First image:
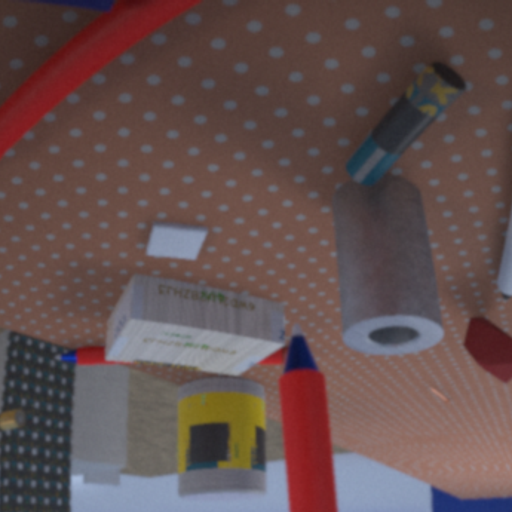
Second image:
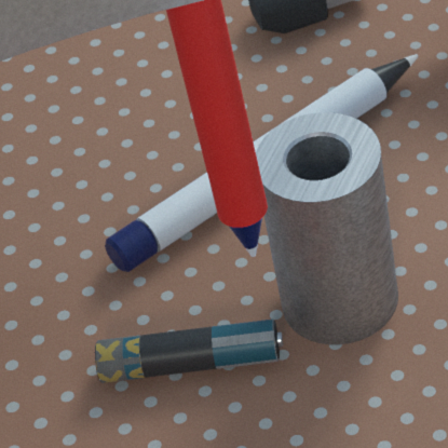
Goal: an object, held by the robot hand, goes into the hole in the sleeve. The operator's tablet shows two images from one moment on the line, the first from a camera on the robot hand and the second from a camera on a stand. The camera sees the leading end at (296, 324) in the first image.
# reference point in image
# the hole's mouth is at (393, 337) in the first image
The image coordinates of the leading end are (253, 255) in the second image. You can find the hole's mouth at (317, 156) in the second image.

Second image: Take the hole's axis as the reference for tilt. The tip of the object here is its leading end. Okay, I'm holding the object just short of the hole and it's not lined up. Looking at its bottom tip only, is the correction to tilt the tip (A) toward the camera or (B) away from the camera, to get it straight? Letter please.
B
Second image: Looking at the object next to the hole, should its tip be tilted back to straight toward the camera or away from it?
Its tip should be tilted back away from the camera.
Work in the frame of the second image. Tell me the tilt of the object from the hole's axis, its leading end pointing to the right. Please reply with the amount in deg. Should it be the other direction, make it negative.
1
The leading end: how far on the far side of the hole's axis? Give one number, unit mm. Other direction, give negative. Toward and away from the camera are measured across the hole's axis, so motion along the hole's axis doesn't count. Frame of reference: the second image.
-36
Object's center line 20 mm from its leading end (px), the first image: (304, 404)
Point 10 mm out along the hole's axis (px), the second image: (312, 125)
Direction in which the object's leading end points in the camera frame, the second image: [0.09, 0.75, 0.65]
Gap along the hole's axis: 9 mm
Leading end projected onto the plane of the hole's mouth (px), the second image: (258, 281)
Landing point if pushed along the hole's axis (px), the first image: (295, 292)
